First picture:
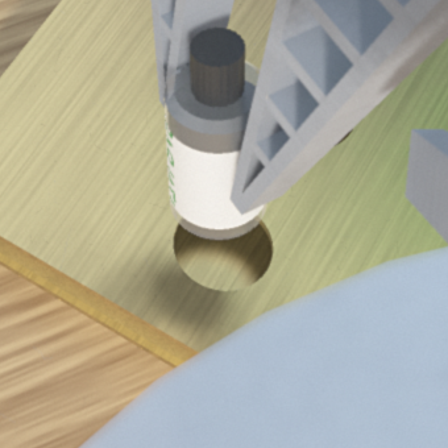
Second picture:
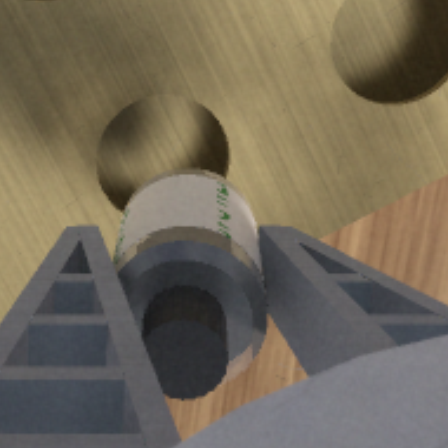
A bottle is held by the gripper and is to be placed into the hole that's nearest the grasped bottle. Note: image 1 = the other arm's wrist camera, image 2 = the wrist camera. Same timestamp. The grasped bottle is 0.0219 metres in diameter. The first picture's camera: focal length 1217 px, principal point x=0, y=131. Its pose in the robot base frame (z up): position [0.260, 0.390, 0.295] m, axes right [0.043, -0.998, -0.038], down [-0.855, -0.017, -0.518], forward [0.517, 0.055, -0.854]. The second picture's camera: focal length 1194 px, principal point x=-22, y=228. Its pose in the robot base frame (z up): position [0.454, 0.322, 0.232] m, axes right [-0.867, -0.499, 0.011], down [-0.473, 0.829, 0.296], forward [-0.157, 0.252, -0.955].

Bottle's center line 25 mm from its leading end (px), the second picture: x=186, y=281

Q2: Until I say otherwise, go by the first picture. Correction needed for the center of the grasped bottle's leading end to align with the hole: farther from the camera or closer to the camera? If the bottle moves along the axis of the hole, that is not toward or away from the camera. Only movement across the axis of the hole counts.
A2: Farther
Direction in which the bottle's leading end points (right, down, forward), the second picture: [0.17, -0.31, 0.94]

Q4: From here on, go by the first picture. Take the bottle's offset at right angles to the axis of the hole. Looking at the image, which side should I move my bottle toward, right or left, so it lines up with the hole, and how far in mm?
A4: Right, 3 mm
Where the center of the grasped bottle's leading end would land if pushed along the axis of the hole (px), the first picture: x=206, y=254
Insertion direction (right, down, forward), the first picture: [0.04, 0.52, 0.85]
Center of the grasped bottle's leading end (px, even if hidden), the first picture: x=218, y=205

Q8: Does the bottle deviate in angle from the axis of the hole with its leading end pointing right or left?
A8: Right
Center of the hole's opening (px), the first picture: x=223, y=245
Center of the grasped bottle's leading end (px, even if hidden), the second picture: x=187, y=228
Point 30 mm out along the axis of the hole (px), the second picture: x=192, y=205
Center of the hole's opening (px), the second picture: x=162, y=160
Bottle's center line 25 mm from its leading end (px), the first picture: x=217, y=136
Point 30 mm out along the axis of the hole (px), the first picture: x=238, y=187
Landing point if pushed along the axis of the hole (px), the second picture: x=162, y=187

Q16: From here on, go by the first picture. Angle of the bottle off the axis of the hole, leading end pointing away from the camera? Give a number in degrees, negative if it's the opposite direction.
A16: -7

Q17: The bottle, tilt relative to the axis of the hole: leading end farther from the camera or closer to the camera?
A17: Closer
